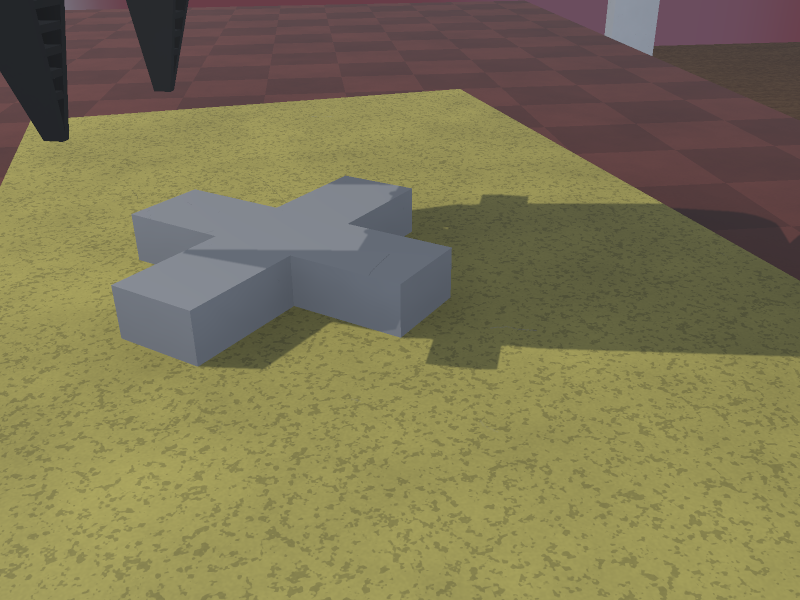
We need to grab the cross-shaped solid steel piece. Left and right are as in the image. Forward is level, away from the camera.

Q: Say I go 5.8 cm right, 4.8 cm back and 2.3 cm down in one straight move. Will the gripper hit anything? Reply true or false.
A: false
